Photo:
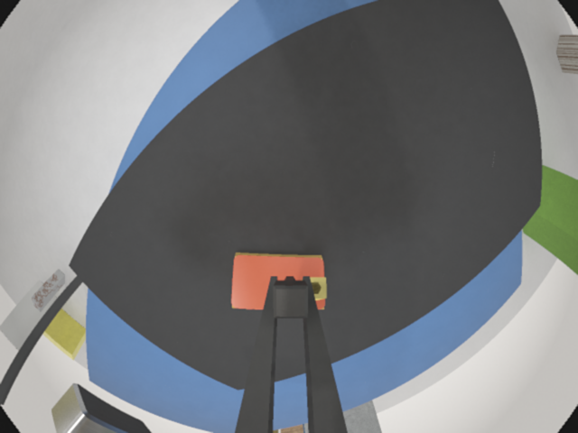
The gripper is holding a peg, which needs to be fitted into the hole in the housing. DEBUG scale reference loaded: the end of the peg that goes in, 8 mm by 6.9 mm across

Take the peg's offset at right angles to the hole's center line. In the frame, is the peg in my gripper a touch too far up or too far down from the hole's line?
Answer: up

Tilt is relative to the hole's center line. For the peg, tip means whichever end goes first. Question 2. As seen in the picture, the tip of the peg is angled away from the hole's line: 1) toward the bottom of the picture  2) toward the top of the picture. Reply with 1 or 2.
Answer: 2

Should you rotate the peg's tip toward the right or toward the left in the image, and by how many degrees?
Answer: Toward the left, 6°

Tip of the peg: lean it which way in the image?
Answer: Left

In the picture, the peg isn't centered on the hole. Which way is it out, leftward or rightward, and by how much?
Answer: Leftward, 15 mm

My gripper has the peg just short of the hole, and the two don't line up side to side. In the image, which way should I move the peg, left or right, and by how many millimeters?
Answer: Right, 15 mm

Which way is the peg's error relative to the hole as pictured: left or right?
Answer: Left
